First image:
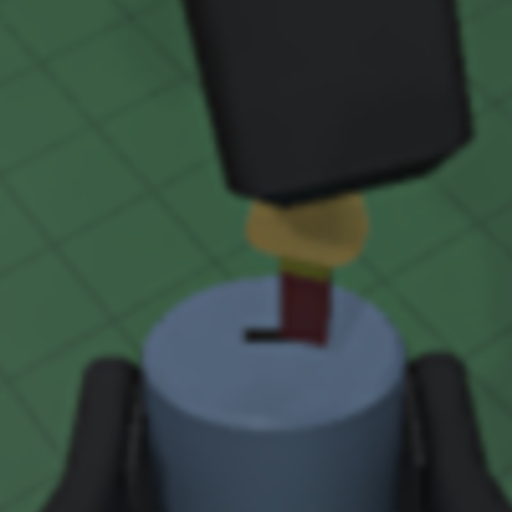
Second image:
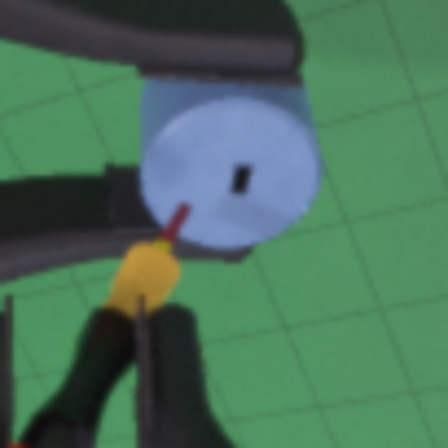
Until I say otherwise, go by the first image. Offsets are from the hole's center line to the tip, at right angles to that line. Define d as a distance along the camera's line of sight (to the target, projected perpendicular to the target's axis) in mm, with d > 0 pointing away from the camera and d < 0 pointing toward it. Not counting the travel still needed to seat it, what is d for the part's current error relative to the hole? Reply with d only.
-7

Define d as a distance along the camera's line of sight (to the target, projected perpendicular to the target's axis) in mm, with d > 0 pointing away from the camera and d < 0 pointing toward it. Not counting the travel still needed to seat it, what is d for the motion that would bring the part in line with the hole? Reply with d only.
7

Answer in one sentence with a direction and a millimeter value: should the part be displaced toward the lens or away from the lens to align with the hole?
It should be displaced 7 mm away from the lens.

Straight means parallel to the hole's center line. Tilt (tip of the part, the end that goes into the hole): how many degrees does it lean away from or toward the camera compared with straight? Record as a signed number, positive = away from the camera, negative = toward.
19°

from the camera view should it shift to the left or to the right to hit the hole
to the left

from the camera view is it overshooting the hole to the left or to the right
to the right

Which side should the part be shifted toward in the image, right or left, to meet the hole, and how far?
Left, 3 mm
